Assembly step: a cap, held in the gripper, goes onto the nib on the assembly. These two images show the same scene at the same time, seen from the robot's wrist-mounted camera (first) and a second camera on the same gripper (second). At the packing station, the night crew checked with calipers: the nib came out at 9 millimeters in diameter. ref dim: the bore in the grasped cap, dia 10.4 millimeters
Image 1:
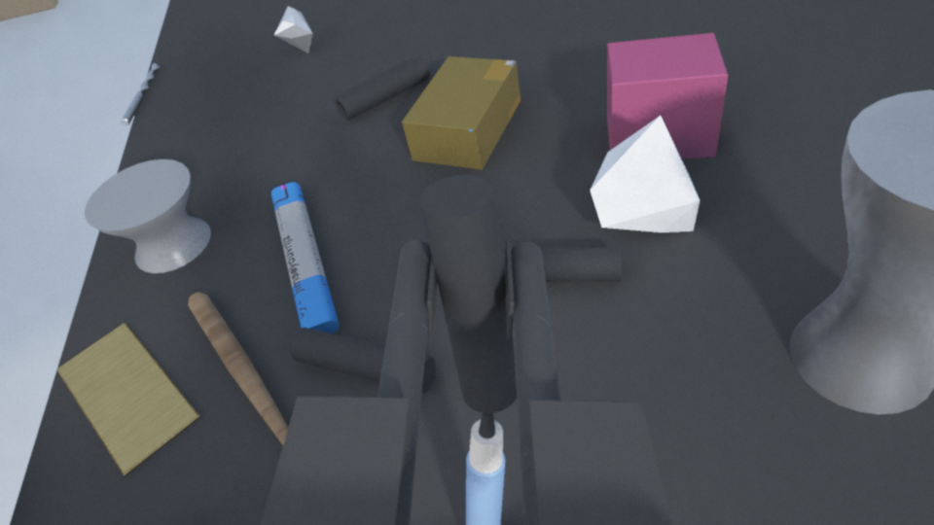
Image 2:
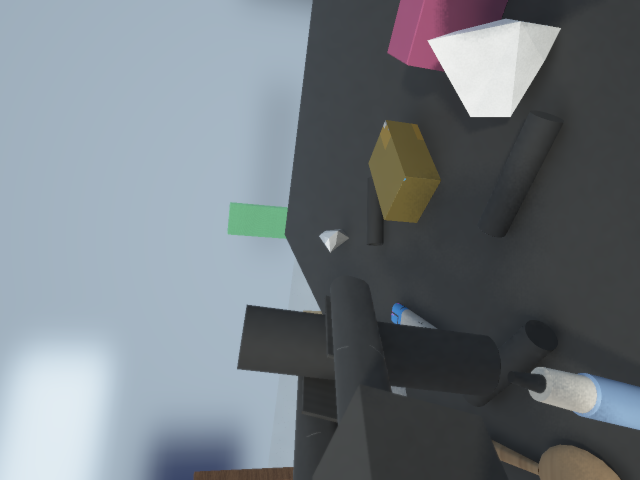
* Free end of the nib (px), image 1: [487, 412]
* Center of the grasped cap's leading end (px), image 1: [490, 390]
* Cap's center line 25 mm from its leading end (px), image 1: [477, 317]
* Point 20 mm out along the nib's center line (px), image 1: [490, 358]
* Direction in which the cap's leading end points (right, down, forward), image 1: [0.13, 0.76, 0.63]
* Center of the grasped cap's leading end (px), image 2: [484, 365]
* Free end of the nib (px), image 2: [511, 376]
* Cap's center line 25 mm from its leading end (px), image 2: [383, 353]
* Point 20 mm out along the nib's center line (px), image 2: [436, 358]
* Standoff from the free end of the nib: 6.8 mm
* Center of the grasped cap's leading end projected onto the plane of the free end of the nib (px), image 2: [509, 371]
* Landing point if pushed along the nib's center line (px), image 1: [489, 408]

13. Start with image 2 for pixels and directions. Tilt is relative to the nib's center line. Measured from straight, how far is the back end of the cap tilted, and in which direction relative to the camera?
5°, away from the camera

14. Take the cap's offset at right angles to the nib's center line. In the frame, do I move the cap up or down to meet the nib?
down

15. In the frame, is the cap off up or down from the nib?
up

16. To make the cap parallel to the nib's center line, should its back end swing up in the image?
Yes

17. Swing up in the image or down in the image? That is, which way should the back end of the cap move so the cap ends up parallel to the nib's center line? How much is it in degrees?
6° up

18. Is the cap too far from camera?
Yes

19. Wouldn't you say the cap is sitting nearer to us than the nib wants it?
No
